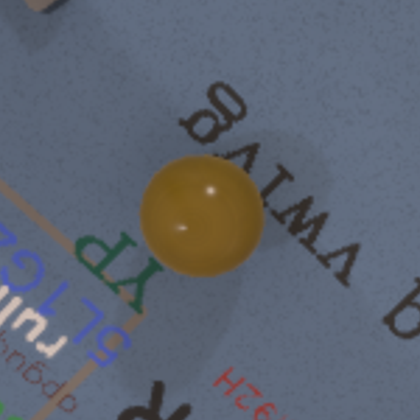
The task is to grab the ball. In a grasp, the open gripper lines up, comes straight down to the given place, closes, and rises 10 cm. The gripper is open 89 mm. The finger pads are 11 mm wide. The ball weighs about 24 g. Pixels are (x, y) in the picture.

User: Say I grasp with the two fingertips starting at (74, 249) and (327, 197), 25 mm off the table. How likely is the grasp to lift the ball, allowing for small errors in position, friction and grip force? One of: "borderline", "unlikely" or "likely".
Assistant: likely
